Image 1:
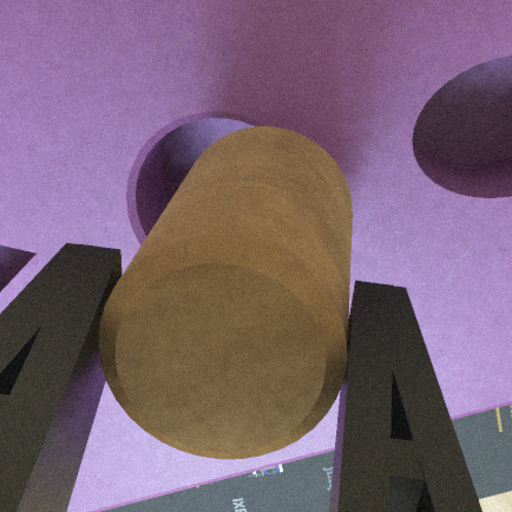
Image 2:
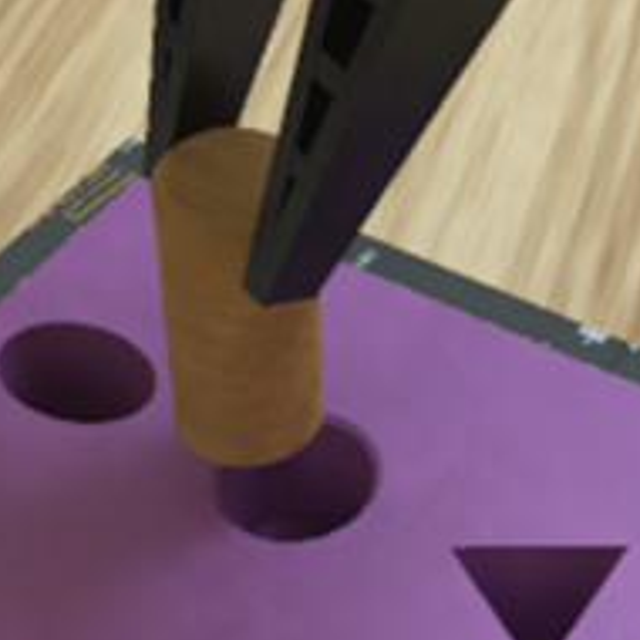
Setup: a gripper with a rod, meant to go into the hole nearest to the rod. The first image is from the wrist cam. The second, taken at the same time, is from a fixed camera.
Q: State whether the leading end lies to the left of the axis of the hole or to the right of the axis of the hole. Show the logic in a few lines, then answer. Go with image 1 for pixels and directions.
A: Leading end at (269, 206), hole at (220, 204)
Gap along the axis ≈ 7.3 mm
Pushed straight in, it lands at (273, 191)
Its miss has a component of 53.4 px right
Scale that way ≈ 8.15 px/mm
Offset = 53.4 / 8.15 = 6.6 mm
=> right

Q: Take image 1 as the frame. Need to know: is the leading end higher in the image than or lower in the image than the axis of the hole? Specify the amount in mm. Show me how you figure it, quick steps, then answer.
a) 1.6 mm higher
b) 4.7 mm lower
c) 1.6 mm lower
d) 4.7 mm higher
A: Leading end at (269, 206), hole at (220, 204)
Gap along the axis ≈ 7.3 mm
Pushed straight in, it lands at (273, 191)
Its miss has a component of 12.3 px toward the top of the picture
Scale that way ≈ 7.9 px/mm
Offset = 12.3 / 7.9 = 1.6 mm
=> a

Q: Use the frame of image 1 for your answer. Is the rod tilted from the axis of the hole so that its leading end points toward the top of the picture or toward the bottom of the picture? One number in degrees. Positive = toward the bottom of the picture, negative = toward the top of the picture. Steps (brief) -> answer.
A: Leading end at (269, 206)
30 mm back along its center line: (240, 299)
If it were straight, that would be at (248, 290)
The difference has a component of 9.0 px toward the bottom of the picture
At about 10.55 px/mm, that's 9.0 / 10.55 = 0.9 mm
Its back end leans asin(0.9 / 30) = 2° that way, so its leading end points toward the top of the picture
=> -2

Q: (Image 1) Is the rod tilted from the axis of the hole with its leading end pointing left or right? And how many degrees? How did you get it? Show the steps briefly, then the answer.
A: Leading end at (269, 206)
30 mm back along its center line: (240, 299)
If it were straight, that would be at (248, 290)
The difference has a component of 8.2 px left
At about 11.29 px/mm, that's 8.2 / 11.29 = 0.7 mm
Its back end leans asin(0.7 / 30) = 1° that way, so its leading end points right
=> 1 deg right
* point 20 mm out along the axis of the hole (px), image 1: (200, 252)
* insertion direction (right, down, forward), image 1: [-0.08, -0.37, 0.93]
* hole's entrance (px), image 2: (295, 474)
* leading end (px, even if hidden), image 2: (250, 418)
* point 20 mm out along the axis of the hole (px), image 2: (284, 370)
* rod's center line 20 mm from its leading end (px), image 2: (242, 309)
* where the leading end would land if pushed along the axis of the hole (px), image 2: (254, 455)

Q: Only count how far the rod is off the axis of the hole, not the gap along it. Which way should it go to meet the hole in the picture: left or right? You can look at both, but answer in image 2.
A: Right

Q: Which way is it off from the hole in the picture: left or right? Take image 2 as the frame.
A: Left

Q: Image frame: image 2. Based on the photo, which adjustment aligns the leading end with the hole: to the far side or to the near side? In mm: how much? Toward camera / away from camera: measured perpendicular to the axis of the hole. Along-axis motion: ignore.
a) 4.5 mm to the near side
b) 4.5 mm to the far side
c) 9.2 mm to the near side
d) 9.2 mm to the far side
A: a

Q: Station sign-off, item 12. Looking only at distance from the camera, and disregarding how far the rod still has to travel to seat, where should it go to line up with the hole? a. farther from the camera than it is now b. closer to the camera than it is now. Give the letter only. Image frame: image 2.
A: b
